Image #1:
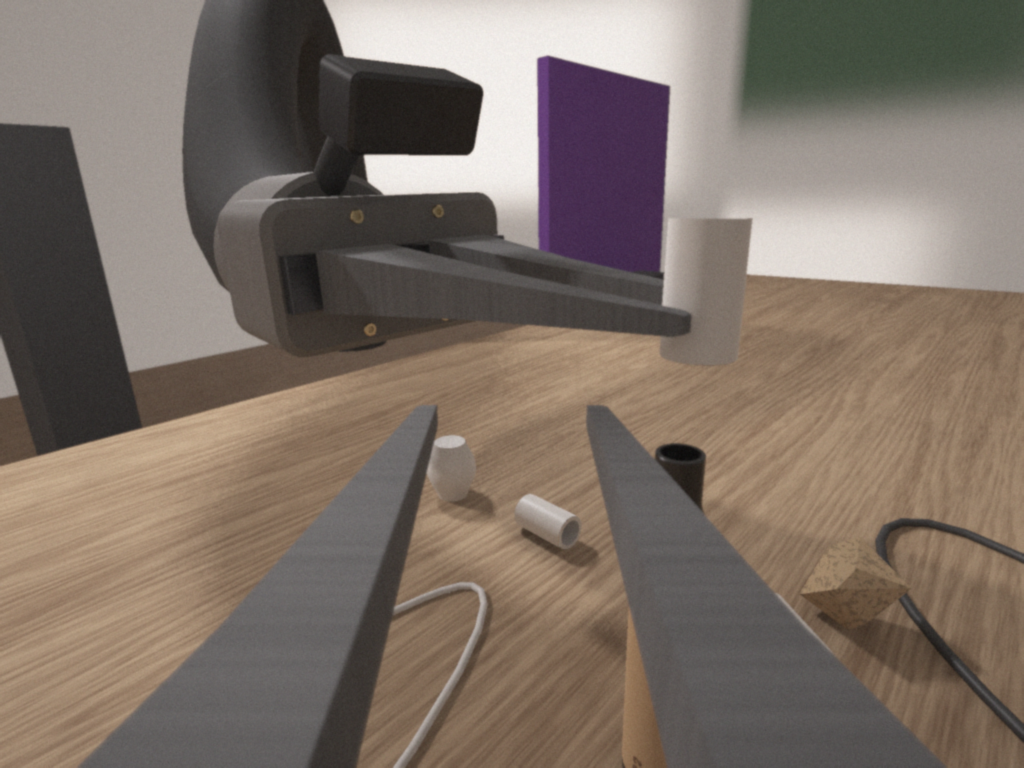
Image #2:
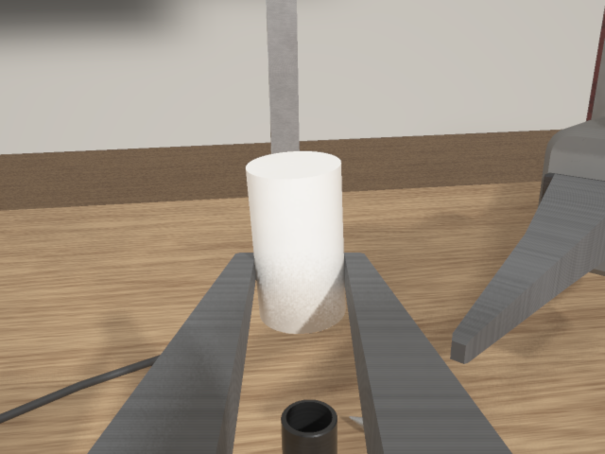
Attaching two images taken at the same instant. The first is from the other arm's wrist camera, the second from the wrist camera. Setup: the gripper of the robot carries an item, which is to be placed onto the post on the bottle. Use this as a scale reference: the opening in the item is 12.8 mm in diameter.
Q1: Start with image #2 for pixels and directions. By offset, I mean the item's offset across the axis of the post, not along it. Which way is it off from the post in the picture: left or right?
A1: Left

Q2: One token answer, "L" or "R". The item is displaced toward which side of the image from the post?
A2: L

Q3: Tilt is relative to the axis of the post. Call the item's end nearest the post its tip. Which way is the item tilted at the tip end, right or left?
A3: Right

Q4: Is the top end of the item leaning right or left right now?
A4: Left

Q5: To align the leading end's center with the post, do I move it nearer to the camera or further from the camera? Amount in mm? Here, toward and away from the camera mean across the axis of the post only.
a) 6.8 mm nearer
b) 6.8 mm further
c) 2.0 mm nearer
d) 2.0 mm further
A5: c
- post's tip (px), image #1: (680, 452)
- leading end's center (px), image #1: (697, 357)
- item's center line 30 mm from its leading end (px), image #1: (709, 219)
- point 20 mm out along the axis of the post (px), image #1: (686, 373)
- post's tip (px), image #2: (309, 416)
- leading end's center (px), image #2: (302, 311)
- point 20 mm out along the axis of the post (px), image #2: (308, 334)
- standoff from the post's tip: 24.0 mm
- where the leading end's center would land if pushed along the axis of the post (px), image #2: (304, 410)
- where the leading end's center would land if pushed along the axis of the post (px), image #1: (690, 453)
